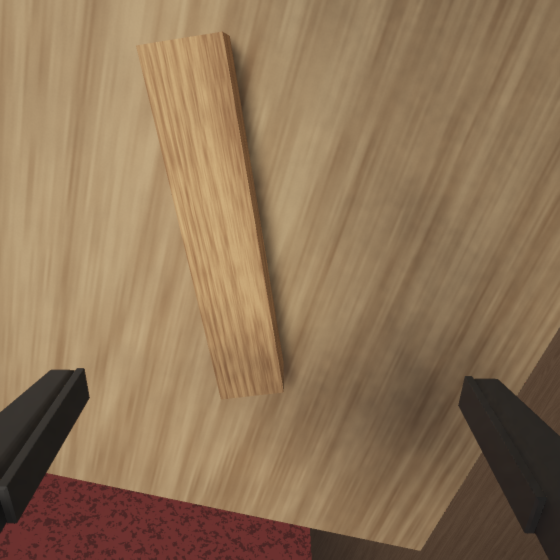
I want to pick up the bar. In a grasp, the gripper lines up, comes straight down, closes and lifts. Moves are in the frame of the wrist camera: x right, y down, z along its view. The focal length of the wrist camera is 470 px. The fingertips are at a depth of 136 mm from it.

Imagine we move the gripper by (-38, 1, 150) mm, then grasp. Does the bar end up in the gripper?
Yes.

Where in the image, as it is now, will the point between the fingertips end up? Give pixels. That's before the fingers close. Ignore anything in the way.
(214, 332)

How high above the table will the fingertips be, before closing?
10 mm
